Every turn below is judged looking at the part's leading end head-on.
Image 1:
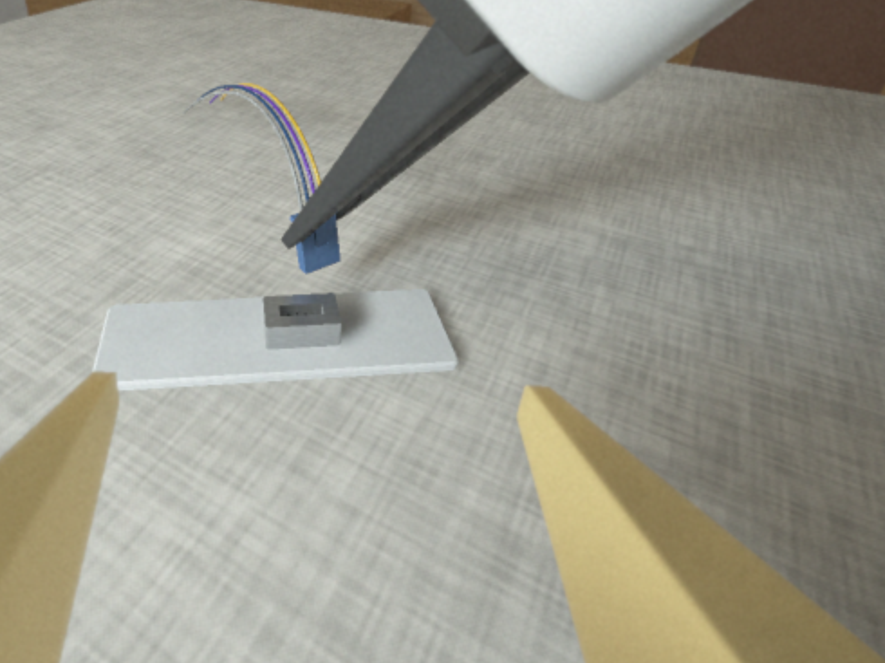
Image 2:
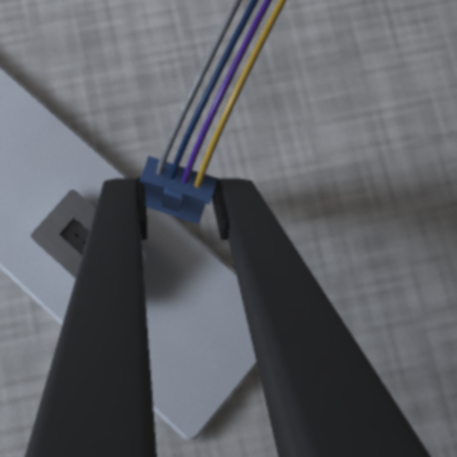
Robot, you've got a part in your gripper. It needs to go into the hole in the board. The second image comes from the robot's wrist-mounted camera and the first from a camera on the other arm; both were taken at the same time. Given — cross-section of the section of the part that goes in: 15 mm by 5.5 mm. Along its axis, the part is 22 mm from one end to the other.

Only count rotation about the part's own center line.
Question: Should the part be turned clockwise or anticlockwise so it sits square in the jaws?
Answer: clockwise
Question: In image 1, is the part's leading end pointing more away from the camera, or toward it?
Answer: away
